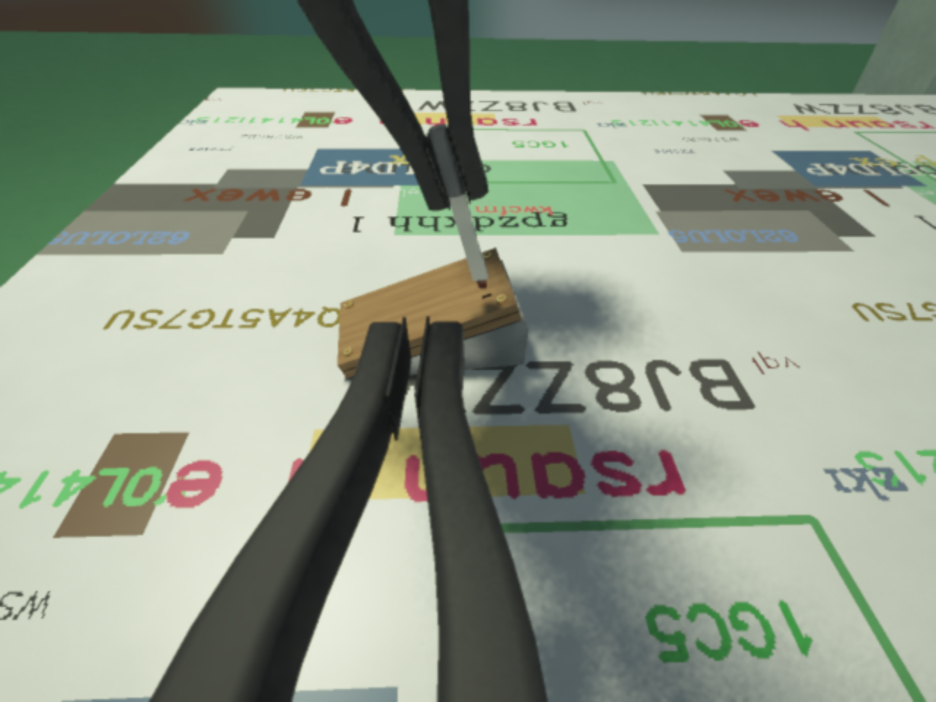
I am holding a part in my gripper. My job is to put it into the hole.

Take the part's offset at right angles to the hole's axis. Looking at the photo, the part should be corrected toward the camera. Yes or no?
No
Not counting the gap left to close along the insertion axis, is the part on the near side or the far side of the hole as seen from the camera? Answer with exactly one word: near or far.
near
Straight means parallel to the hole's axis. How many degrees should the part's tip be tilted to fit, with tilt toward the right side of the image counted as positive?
3°
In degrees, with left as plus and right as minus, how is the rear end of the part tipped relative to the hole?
-3°
